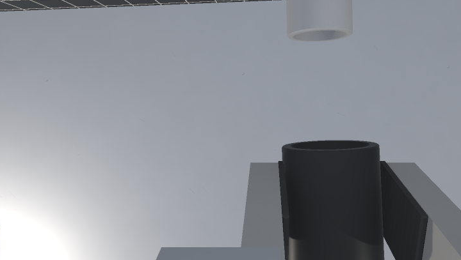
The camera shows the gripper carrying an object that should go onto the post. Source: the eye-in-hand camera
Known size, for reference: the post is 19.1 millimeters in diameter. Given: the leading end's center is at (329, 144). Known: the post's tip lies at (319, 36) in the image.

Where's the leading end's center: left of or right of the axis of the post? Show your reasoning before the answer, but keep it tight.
Leading end at (329, 144), post at (319, 36)
Gap along the axis ≈ 31.0 mm
Pushed straight on, it lands at (326, 29)
Its miss has a component of 6.8 px right
Scale that way ≈ 3.61 px/mm
Offset = 6.8 / 3.61 = 1.9 mm
So: Right

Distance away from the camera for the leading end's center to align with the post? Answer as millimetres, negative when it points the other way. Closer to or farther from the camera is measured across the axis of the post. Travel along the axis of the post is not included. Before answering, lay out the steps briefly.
Leading end at (329, 144), post at (319, 36)
Gap along the axis ≈ 31.0 mm
Pushed straight on, it lands at (326, 29)
Its miss has a component of 6.1 px towards the camera
Scale that way ≈ 0.71 px/mm
Offset = 6.1 / 0.71 = 8.6 mm
So: 8.6

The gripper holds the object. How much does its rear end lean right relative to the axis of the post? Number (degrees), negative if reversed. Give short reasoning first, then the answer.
Leading end at (329, 144)
20 mm back along its center line: (332, 219)
If it were straight, that would be at (331, 218)
The difference has a component of 1.1 px right
At about 3.78 px/mm, that's 1.1 / 3.78 = 0.3 mm
Its rear end leans asin(0.3 / 20) = 1° that way, so its leading end points left
So: 1

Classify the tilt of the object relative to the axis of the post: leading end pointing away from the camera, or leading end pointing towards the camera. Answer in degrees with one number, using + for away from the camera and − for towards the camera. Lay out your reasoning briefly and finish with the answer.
If it were straight, the object would be seen about 97° from end-on
It's seen about 96° from end-on
Its rear end leans 97 - 96 = 1° towards the camera, so its leading end points away from the camera
So: 1
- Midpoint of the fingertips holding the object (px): (329, 190)
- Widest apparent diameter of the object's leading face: 98 px
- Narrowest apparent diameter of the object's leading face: 10 px
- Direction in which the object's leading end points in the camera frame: [-0.04, -1.00, 0.01]
